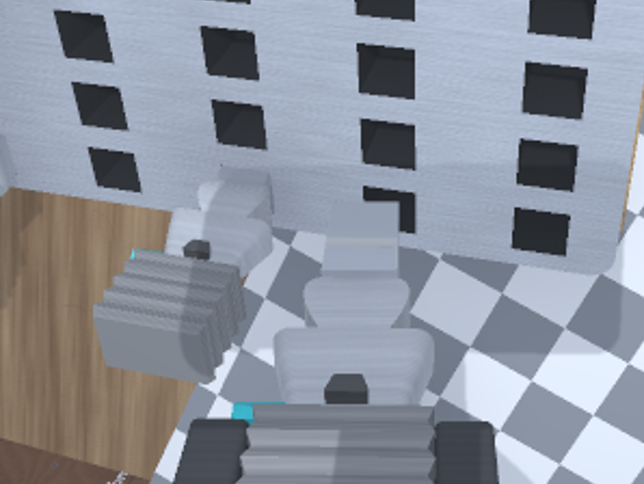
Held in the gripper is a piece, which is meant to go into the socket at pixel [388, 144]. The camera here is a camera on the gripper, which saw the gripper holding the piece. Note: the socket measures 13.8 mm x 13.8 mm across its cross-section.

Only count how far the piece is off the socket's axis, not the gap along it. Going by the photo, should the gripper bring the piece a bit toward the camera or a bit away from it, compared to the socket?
A bit away from the camera, 10.5 mm.
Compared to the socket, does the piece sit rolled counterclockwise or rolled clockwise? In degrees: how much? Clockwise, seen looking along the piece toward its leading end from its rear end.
0°
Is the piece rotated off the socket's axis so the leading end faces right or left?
Left
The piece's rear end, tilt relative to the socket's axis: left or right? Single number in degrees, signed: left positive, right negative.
-10
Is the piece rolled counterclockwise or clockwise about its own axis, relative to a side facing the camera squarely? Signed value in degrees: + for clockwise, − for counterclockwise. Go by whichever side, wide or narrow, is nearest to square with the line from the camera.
-6
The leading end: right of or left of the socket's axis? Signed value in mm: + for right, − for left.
2.6
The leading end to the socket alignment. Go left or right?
Left
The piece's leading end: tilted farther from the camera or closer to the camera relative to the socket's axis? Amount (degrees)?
Farther, 10°
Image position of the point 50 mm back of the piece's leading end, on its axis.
(347, 424)
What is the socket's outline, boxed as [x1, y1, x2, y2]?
[360, 117, 415, 170]
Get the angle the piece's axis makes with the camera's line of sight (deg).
36°
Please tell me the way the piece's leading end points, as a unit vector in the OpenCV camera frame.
[0.01, -0.45, 0.89]
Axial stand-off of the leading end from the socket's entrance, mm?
40.3 mm
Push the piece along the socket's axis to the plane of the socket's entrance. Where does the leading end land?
(411, 117)
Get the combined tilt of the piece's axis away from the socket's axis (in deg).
14°
